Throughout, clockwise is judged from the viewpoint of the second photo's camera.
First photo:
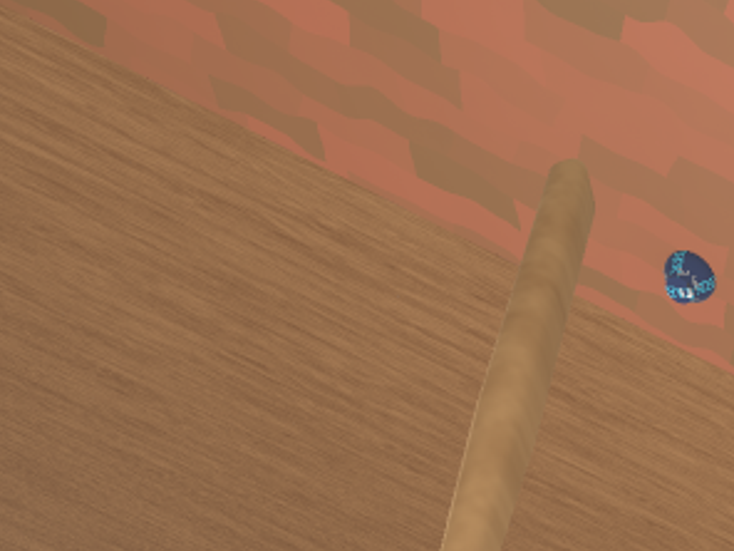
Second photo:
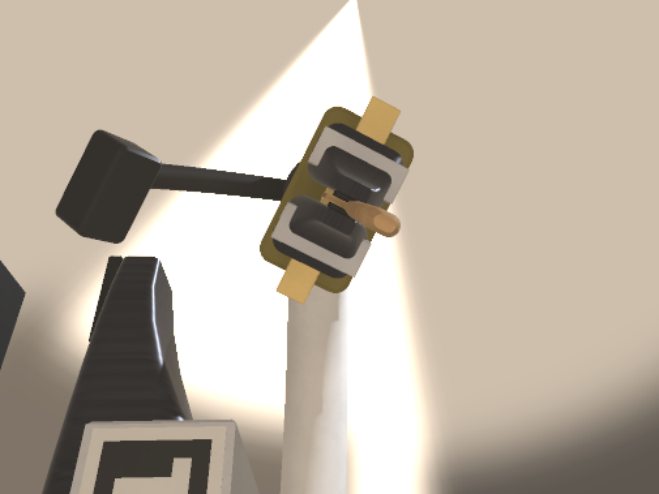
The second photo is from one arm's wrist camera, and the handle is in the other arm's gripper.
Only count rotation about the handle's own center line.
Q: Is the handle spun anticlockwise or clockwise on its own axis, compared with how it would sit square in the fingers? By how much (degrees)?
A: 0°
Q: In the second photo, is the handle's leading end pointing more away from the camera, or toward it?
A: toward
